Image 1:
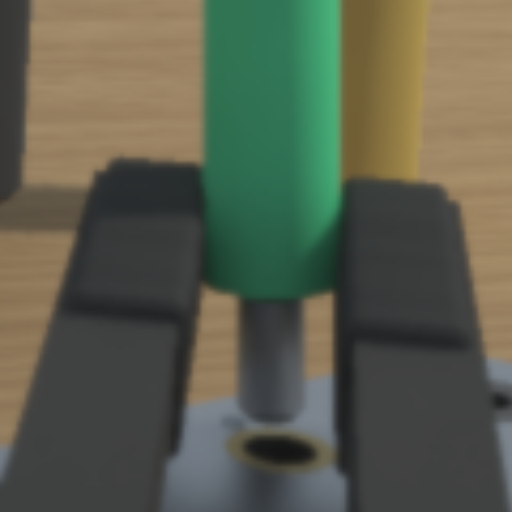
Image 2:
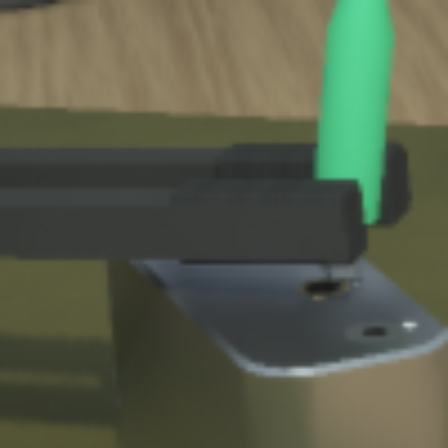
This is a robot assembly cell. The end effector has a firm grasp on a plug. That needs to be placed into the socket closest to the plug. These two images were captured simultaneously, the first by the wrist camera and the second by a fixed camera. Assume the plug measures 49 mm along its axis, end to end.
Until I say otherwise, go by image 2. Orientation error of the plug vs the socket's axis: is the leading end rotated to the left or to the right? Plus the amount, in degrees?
left, 8 degrees
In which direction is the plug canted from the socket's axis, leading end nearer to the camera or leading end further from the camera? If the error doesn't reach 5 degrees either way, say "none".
none
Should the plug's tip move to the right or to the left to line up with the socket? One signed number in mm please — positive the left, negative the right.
2.7
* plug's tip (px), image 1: [270, 417]
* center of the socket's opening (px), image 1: [280, 450]
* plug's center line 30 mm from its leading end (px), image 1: [270, 56]
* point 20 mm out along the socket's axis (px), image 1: [295, 213]
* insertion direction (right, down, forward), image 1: [-0.04, 0.99, 0.14]
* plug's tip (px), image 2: [339, 277]
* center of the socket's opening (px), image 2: [323, 287]
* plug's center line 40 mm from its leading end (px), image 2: [359, 44]
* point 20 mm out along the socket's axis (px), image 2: [316, 173]
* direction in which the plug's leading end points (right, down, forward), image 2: [-0.08, 0.92, 0.39]
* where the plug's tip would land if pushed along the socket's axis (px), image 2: [340, 286]
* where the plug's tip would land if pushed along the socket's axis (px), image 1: [269, 436]
